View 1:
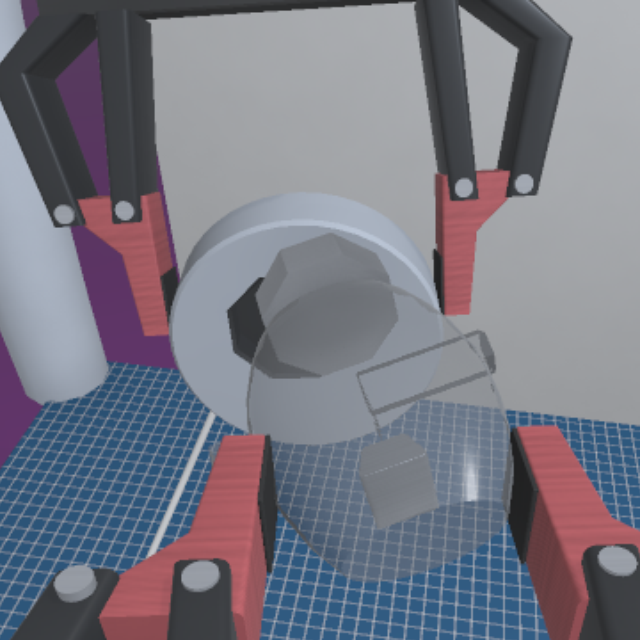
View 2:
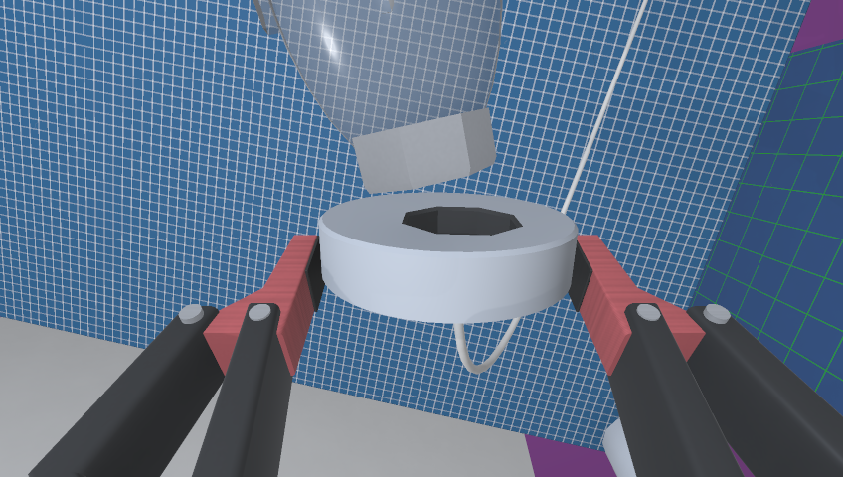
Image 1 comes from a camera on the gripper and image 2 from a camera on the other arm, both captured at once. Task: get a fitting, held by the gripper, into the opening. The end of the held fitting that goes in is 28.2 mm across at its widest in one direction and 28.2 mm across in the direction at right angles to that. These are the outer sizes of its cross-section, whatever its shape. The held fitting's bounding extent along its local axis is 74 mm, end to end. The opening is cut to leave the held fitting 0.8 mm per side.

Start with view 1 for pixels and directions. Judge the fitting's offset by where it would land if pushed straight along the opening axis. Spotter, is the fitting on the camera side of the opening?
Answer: Yes

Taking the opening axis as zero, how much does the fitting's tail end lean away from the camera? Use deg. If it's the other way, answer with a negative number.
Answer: -1

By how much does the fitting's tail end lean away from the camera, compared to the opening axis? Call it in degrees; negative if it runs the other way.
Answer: -1
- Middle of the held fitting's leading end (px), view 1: [321, 292]
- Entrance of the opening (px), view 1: [291, 330]
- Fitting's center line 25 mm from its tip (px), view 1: [347, 355]
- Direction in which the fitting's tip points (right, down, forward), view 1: [-0.26, -0.65, 0.72]
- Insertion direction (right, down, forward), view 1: [-0.03, -0.67, 0.74]
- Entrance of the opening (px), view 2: [460, 218]
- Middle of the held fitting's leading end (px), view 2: [427, 176]
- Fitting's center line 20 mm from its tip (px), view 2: [408, 81]
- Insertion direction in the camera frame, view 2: [-0.01, 0.96, 0.29]
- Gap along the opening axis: 14.3 mm
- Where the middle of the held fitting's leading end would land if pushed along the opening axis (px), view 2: [426, 238]
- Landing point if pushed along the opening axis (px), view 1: [321, 261]
